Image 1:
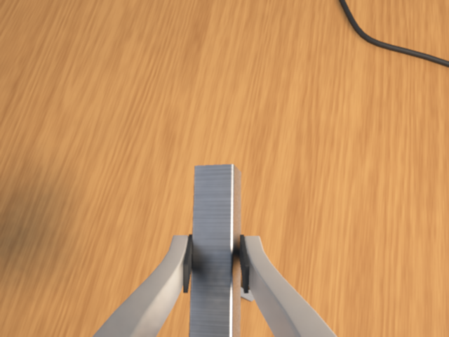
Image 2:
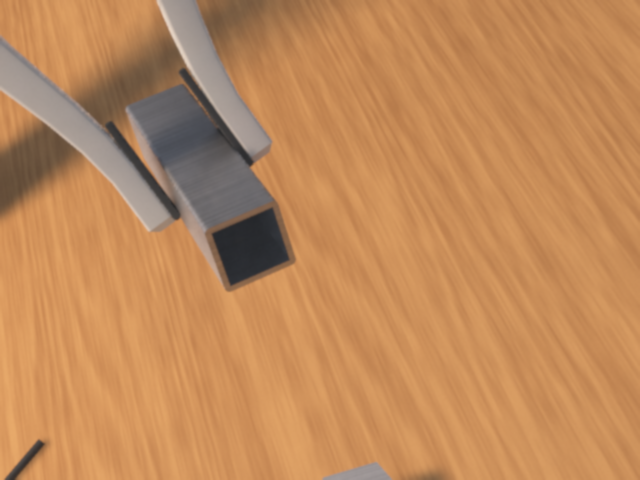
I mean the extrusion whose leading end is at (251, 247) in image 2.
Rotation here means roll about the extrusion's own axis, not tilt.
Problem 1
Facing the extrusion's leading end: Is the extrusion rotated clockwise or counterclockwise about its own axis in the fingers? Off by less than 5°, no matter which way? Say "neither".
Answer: Clockwise
